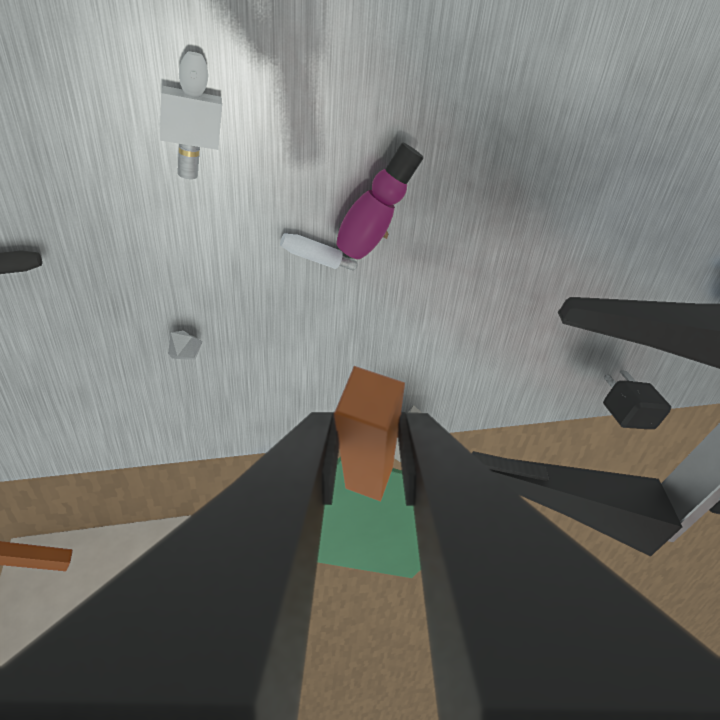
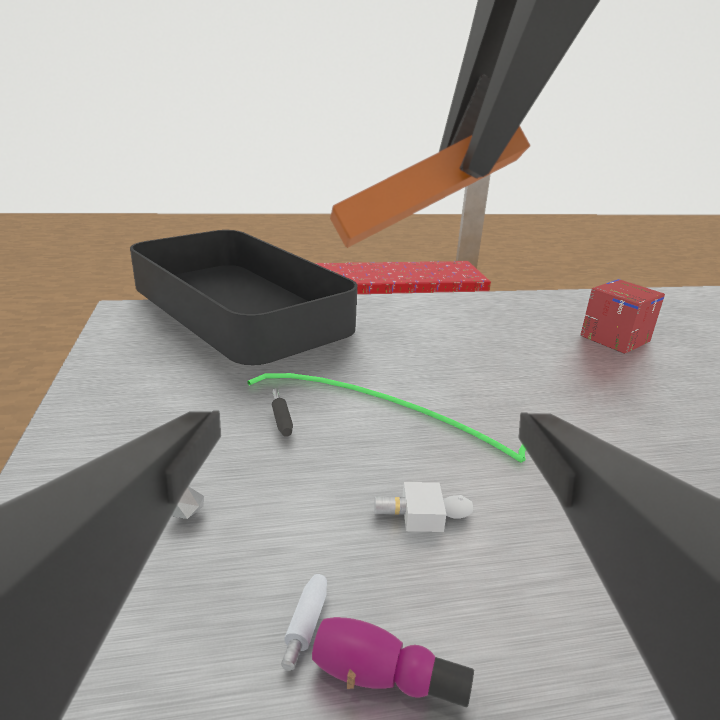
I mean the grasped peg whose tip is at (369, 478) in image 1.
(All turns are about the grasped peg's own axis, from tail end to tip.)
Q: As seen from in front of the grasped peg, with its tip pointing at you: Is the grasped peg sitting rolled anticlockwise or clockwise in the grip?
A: anticlockwise
